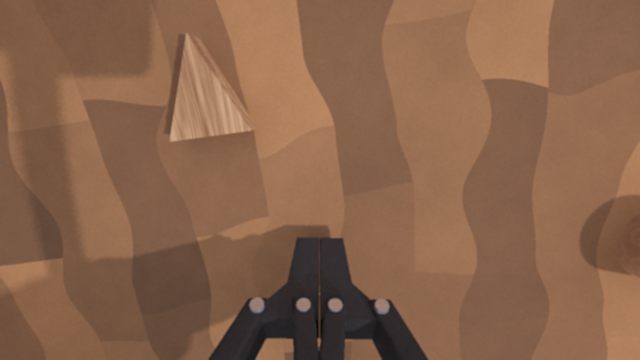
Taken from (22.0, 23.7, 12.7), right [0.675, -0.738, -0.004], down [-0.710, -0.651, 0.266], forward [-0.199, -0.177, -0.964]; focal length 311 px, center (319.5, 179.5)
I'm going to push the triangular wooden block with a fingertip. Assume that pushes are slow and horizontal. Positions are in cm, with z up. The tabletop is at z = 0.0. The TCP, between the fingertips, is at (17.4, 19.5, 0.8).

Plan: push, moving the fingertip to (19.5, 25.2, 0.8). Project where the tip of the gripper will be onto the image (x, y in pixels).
(245, 118)

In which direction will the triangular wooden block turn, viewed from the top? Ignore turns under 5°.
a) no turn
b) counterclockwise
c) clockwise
b
